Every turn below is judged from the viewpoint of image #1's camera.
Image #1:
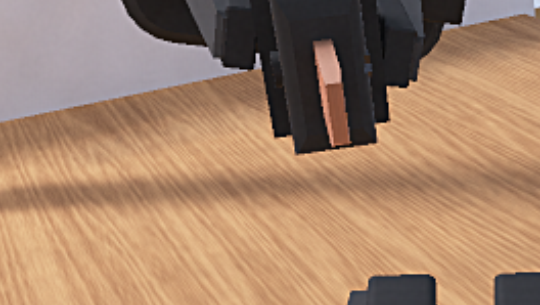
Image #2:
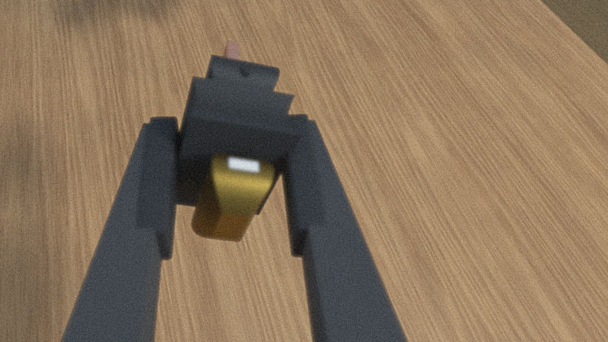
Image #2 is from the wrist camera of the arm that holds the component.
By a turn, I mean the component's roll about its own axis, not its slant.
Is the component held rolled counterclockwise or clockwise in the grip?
Counterclockwise
